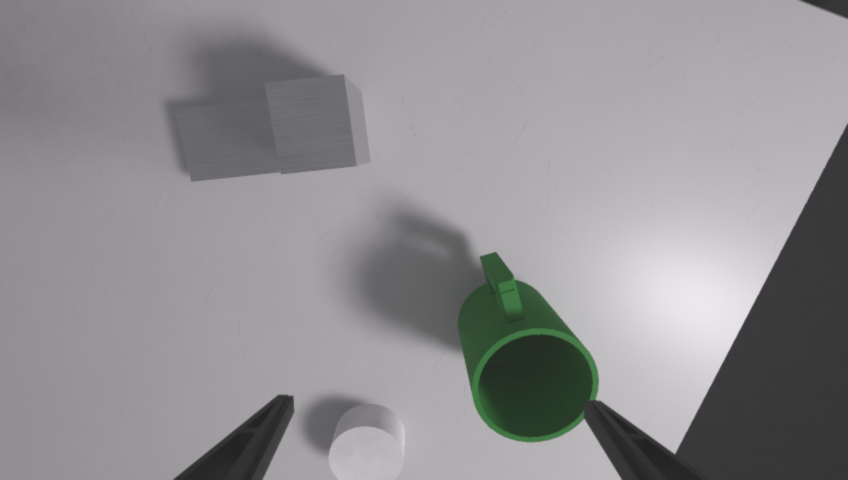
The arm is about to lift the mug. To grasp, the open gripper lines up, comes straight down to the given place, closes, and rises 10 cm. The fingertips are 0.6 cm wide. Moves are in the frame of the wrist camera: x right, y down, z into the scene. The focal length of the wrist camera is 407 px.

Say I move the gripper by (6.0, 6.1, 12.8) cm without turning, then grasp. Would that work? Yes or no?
No

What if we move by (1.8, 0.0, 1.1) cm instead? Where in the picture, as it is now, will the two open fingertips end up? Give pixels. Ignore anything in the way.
(355, 391) and (623, 396)

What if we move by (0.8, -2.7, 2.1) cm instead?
(333, 310) and (583, 315)

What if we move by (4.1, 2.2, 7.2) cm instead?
(420, 388) and (608, 392)

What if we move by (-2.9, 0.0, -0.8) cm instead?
(190, 414) and (500, 419)

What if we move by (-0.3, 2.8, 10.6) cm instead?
(347, 378) and (509, 381)

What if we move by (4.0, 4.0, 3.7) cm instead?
(417, 462) and (643, 465)

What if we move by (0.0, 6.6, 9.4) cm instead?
(348, 453) and (518, 456)

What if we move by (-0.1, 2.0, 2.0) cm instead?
(308, 434) and (559, 438)
